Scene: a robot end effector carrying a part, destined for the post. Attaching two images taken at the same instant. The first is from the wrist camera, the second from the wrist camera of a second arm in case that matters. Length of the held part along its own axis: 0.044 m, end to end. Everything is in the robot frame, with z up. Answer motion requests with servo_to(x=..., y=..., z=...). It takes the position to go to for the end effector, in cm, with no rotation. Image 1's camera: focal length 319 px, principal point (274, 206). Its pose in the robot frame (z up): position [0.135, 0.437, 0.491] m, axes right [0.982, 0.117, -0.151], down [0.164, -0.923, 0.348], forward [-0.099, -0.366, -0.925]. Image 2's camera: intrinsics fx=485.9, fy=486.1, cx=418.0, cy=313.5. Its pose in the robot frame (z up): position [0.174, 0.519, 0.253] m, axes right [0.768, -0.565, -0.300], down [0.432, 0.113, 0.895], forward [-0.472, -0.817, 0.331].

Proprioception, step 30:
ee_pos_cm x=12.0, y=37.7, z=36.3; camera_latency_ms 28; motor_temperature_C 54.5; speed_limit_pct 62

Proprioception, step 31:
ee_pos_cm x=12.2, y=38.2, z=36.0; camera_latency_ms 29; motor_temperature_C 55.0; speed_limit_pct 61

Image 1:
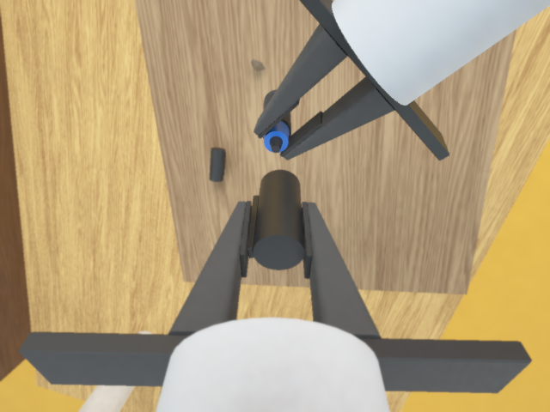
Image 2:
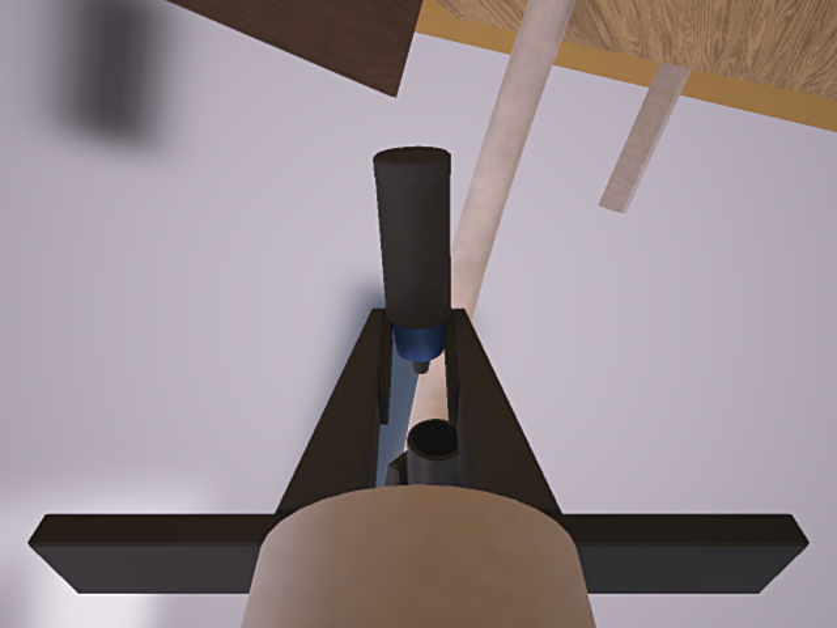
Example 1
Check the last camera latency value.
29 ms
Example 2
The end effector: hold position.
servo_to(x=12.2, y=38.2, z=36.0)
